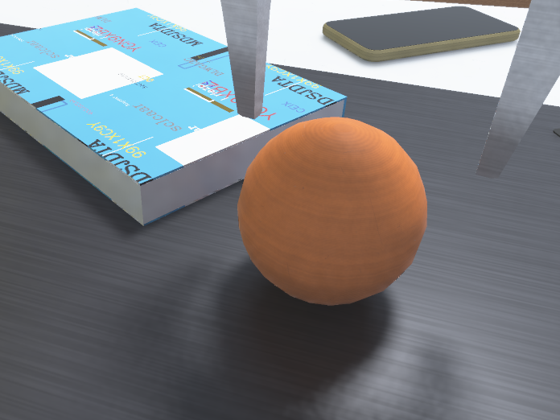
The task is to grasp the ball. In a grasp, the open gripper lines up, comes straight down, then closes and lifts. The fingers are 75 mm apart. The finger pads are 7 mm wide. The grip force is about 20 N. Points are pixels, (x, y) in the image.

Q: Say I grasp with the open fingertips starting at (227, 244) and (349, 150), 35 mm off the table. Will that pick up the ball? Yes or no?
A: Yes
